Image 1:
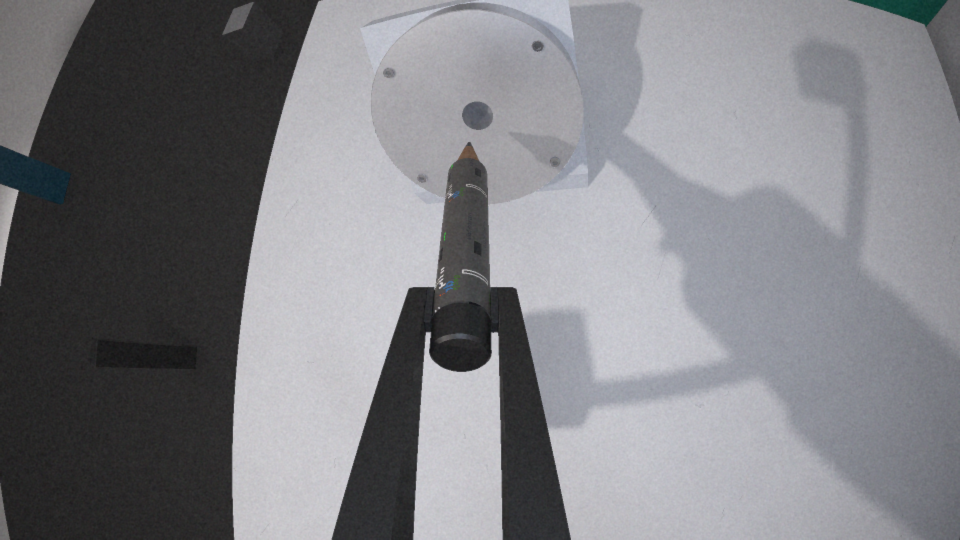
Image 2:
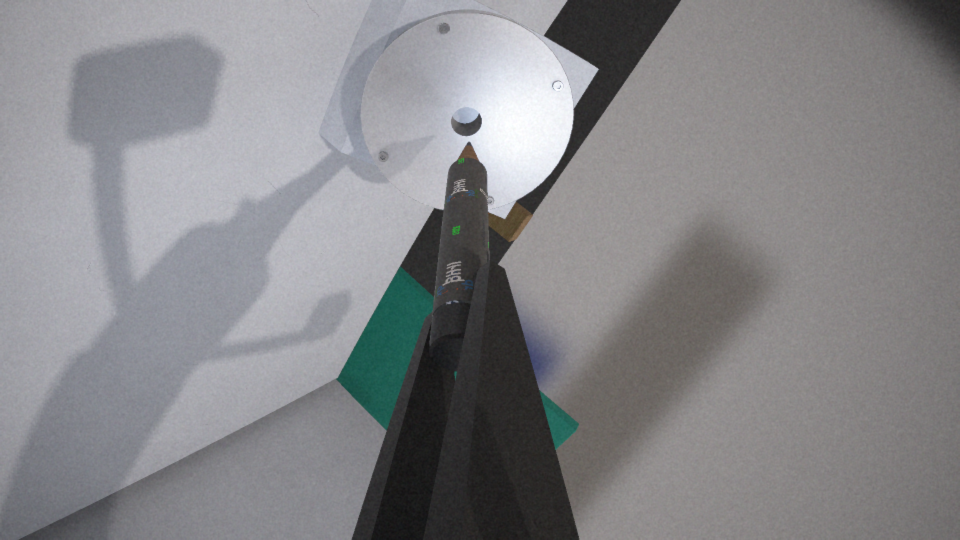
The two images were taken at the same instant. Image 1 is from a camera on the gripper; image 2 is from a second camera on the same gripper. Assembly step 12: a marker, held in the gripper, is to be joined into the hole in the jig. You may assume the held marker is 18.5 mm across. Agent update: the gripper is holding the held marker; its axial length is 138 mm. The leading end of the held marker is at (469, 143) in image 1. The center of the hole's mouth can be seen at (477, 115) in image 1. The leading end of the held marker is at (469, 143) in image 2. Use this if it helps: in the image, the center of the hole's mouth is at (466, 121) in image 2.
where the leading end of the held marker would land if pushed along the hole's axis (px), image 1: (477, 116)
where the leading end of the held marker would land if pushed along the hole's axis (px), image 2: (466, 121)
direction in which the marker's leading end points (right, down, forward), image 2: [0.00, -0.67, 0.74]
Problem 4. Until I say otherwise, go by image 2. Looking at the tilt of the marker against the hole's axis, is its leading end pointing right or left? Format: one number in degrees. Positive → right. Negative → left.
4.3
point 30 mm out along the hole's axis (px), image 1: (471, 136)
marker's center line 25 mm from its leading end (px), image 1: (468, 165)
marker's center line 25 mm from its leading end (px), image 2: (468, 165)
